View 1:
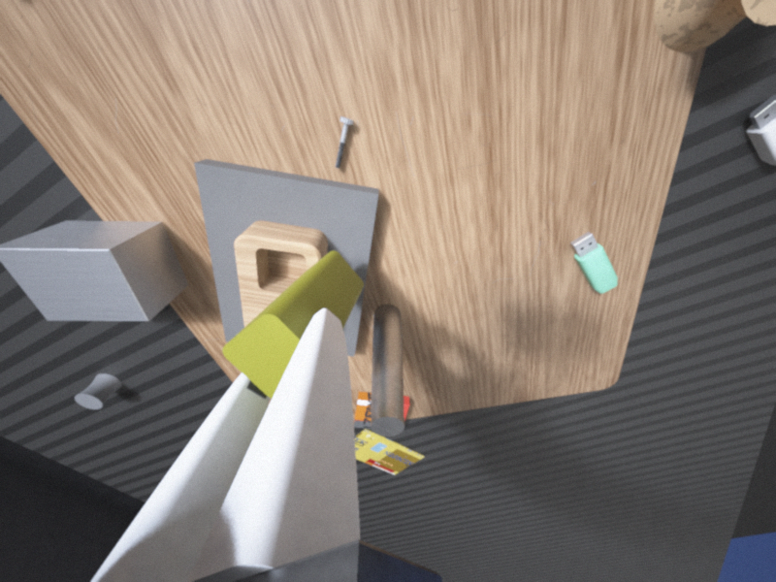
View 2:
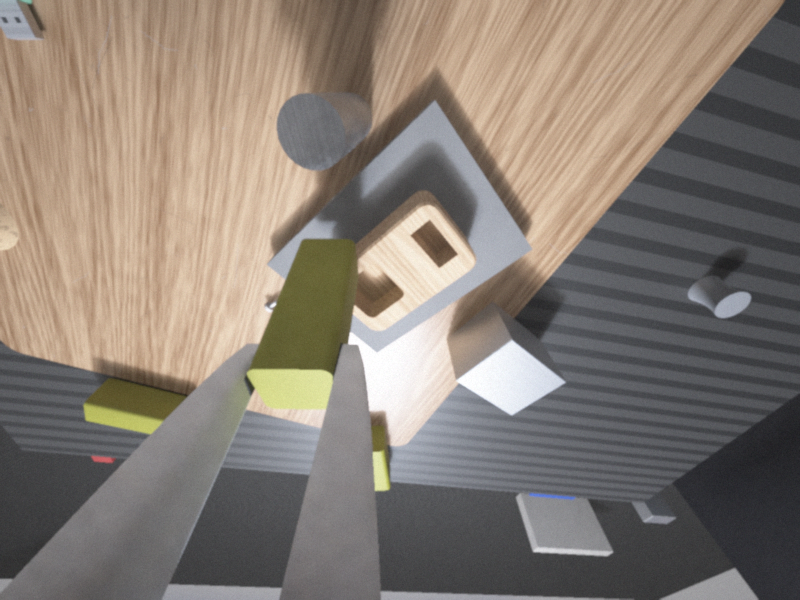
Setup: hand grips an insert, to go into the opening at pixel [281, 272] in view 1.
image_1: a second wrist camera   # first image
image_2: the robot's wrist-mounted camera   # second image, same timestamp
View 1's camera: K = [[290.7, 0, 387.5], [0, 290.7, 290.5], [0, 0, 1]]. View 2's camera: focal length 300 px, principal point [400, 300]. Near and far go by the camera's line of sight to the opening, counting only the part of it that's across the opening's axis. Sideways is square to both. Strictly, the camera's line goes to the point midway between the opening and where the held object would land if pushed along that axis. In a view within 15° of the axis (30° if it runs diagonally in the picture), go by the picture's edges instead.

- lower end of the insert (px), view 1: [333, 280]
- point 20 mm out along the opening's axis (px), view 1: [269, 292]
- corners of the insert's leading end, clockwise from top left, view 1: [300, 275], [334, 247], [366, 285], [332, 310]
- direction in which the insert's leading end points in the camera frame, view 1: [0.11, -0.40, 0.91]
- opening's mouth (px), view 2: [372, 292]
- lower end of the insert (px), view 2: [330, 261]
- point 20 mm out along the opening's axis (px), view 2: [370, 313]
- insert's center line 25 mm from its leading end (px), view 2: [322, 294]
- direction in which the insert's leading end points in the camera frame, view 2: [0.00, -0.70, 0.71]
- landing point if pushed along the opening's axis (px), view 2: [331, 258]
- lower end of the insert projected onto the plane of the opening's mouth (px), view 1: [334, 278]

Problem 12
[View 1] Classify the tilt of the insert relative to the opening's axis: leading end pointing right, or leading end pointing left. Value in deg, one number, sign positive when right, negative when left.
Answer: 10

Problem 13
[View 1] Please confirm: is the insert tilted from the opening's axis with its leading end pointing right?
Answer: yes

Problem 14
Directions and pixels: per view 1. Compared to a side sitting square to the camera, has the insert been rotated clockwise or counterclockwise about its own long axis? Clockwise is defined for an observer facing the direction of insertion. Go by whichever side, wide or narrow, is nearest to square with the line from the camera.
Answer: clockwise

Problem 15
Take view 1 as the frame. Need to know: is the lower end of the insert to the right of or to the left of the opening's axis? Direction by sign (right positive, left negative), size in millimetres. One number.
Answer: 27

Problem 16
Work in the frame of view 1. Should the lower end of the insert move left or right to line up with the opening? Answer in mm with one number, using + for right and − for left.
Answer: -27

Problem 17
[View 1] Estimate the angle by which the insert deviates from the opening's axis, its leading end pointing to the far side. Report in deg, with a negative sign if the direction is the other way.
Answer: 5

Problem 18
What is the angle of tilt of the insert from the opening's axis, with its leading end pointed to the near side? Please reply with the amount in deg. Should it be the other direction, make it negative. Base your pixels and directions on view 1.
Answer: -5
